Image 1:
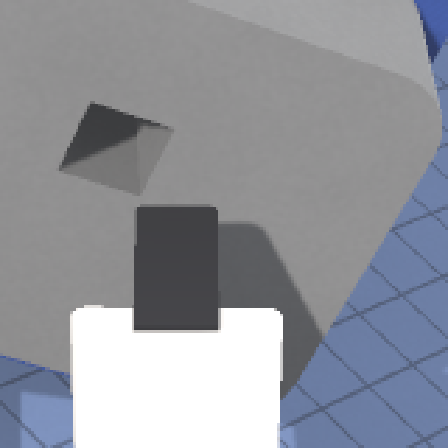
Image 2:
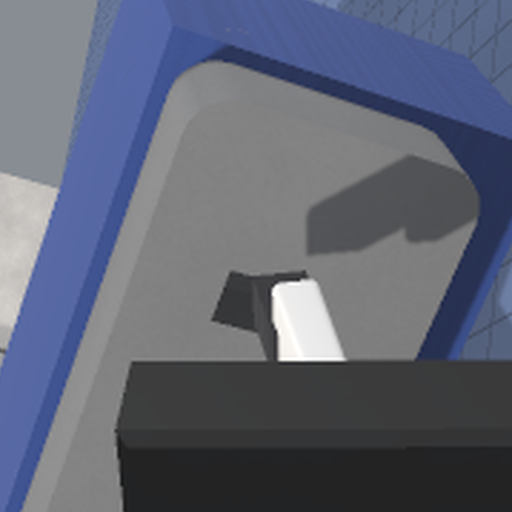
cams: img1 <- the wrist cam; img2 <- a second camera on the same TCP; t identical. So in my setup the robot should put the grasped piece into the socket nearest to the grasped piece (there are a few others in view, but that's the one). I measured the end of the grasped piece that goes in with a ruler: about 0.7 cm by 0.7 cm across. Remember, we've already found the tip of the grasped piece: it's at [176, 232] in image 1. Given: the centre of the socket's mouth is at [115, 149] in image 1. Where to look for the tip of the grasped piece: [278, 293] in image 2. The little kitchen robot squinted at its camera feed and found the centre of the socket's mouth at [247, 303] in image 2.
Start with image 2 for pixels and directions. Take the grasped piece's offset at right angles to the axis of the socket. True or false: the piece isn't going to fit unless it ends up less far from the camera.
False
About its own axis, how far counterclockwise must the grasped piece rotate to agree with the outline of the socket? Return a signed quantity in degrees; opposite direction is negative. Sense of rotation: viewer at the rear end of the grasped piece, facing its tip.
-22.9
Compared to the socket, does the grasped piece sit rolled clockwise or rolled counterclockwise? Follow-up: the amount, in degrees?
22.9 deg counterclockwise
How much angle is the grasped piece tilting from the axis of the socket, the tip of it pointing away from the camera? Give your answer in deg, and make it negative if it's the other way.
-2.8
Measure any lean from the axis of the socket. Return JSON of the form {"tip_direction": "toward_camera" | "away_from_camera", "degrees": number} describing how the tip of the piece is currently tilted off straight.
{"tip_direction": "toward_camera", "degrees": 2.8}
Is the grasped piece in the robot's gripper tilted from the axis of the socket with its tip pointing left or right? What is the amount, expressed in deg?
0.1 deg left
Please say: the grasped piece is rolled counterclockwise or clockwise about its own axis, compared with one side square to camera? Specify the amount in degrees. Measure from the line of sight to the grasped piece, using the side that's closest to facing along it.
16.4 deg clockwise
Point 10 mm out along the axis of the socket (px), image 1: [118, 219]
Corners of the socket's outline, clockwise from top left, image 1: [90, 101], [174, 128], [140, 196], [57, 170]
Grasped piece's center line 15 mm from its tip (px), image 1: [176, 346]
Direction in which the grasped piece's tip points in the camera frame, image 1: [-0.01, -0.71, 0.70]
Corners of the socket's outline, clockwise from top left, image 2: [230, 270], [285, 285], [265, 335], [210, 320]
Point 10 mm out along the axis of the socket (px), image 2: [259, 336]
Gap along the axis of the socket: 8.1 mm
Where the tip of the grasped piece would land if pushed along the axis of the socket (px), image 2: [268, 267]
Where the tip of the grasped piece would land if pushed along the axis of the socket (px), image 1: [172, 176]
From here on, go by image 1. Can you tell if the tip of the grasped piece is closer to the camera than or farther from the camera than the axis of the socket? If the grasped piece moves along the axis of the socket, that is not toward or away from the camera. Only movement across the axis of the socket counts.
Farther
